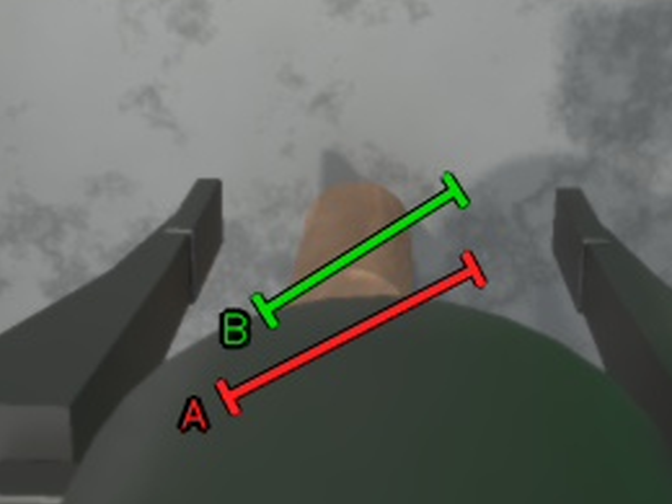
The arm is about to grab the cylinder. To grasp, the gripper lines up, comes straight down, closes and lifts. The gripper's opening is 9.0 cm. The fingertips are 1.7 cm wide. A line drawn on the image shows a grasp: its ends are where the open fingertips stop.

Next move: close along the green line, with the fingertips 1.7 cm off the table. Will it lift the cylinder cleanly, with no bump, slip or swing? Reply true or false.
true
